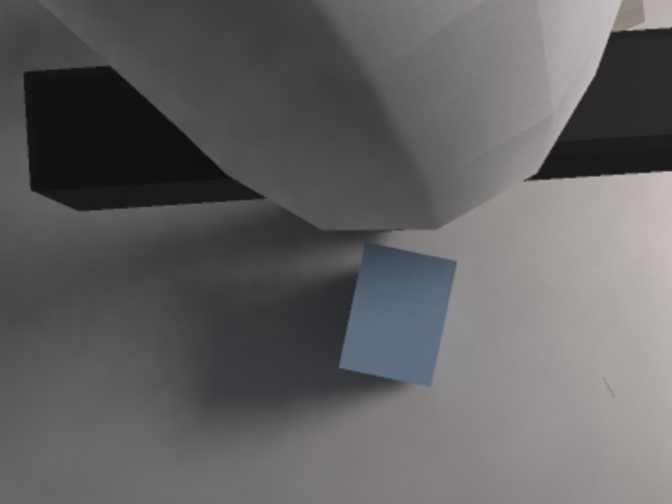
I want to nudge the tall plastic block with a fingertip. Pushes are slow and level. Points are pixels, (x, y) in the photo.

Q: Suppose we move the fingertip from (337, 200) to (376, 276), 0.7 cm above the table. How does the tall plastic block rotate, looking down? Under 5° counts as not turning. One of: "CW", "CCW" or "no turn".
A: no turn

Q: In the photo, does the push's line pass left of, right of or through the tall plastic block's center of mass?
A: Through it

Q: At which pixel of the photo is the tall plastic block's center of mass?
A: (398, 318)

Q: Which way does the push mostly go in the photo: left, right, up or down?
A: down
